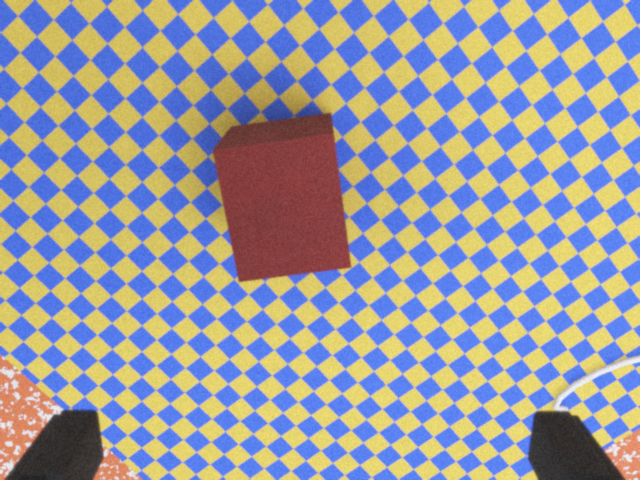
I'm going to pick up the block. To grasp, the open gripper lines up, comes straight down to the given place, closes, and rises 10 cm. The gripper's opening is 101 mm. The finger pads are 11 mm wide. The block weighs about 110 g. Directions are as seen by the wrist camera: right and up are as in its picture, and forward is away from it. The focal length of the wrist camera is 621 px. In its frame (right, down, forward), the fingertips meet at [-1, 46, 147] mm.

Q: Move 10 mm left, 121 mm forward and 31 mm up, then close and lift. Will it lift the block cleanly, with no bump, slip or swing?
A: No.

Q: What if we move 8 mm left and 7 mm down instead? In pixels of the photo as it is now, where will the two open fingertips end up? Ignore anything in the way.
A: [67, 462] and [495, 463]

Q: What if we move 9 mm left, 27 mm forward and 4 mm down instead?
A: [103, 417] and [464, 417]
